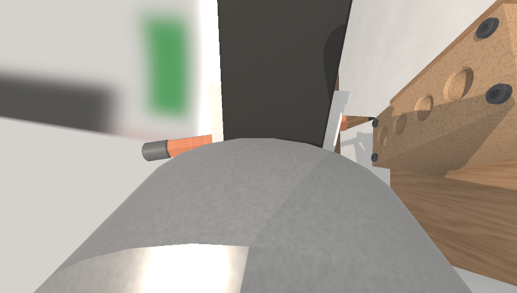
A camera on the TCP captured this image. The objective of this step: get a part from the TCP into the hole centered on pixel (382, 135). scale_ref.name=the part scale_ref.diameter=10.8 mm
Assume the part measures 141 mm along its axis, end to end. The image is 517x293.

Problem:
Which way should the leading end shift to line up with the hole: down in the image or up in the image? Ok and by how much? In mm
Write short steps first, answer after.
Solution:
Leading end at (374, 118), hole at (382, 135)
Gap along the axis ≈ 15.2 mm
Pushed straight in, it lands at (400, 121)
Its miss has a component of 16.6 px up in the image
Scale that way ≈ 1.51 px/mm
Offset = 16.6 / 1.51 = 11.0 mm
Final answer: Down, 11.0 mm
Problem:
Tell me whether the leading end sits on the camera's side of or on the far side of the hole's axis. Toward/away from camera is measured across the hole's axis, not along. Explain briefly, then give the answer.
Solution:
Leading end at (374, 118), hole at (382, 135)
Gap along the axis ≈ 15.2 mm
Pushed straight in, it lands at (400, 121)
Its miss has a component of 14.0 px towards the camera
Scale that way ≈ 0.73 px/mm
Offset = 14.0 / 0.73 = 19.2 mm
Final answer: Camera's side
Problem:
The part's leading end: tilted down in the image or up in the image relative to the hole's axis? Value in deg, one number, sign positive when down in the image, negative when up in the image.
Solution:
-15
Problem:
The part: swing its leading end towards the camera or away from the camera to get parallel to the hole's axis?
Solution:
Towards
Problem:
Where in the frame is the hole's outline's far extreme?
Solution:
(378, 134)
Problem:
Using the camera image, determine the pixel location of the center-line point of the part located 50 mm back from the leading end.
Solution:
(298, 129)
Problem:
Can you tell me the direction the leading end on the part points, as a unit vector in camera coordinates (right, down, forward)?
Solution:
[0.98, -0.15, 0.09]
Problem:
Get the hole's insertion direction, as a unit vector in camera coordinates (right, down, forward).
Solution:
[0.98, 0.15, -0.12]
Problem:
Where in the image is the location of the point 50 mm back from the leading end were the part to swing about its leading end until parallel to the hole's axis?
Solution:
(295, 108)
